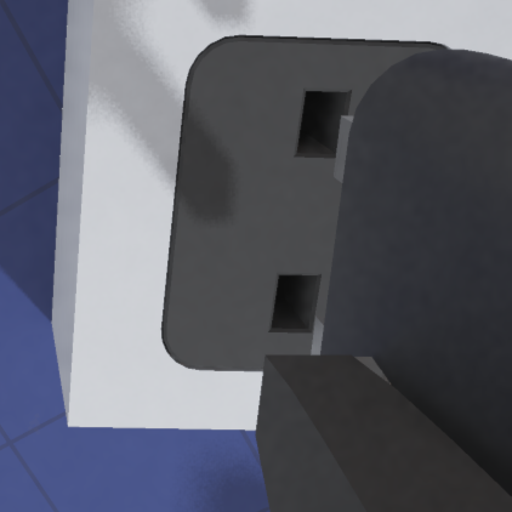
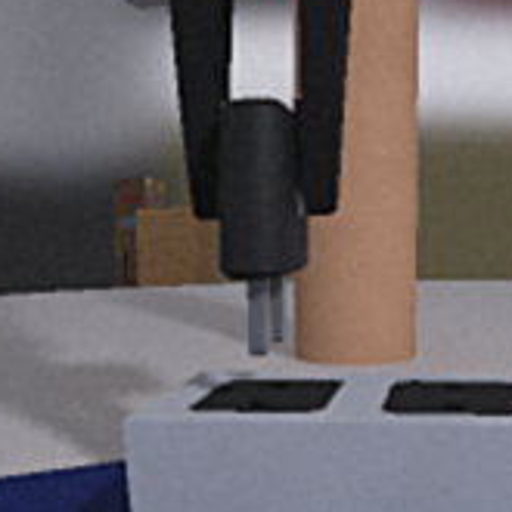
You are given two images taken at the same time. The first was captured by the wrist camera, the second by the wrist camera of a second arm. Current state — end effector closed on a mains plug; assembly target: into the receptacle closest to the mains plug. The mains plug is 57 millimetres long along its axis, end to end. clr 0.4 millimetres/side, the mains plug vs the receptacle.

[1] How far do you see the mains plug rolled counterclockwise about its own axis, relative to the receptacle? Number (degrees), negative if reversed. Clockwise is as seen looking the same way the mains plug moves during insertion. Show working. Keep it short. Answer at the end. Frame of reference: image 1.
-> Across its leading end, its midline runs from [325, 365] to [358, 115]
Matched to the receptacle, that would run from [320, 365] to [363, 115]
So it's rolled about 2° counterclockwise
So: 2
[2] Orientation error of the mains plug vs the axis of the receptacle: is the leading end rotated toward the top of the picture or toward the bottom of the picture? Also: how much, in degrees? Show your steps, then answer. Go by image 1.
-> Leading end at [341, 247]
30 mm back along its center line: [456, 353]
If it were straight, that would be at [456, 353]
The difference has a component of 0.0 px toward the bottom of the picture
At about 11.39 px/mm, that's 0.0 / 11.39 = 0.0 mm
Its tail end leans asin(0.0 / 30) = 0° that way
So: 0 degrees
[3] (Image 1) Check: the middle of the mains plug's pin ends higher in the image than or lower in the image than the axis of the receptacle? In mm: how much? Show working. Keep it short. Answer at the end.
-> Leading end at [341, 247], receptacle at [308, 216]
Gap along the axis ≈ 11.8 mm
Pushed straight in, it lands at [310, 218]
Its miss has a component of 1.5 px toward the bottom of the picture
Scale that way ≈ 8.21 px/mm
Offset = 1.5 / 8.21 = 0.2 mm
So: 0.2 mm lower
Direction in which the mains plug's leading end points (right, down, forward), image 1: [-0.03, -0.41, 0.91]
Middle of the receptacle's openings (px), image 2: [270, 393]
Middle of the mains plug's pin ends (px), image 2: [269, 346]
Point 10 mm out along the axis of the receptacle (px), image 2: [268, 353]
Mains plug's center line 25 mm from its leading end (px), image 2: [267, 243]
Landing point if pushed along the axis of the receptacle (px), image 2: [270, 394]
